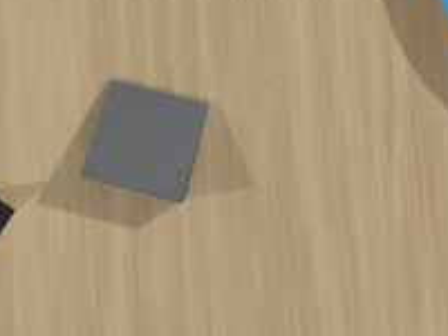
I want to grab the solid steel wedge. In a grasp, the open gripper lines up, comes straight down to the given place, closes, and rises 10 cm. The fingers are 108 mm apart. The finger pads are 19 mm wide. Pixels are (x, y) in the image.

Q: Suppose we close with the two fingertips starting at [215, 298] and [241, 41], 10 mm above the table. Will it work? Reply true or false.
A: false
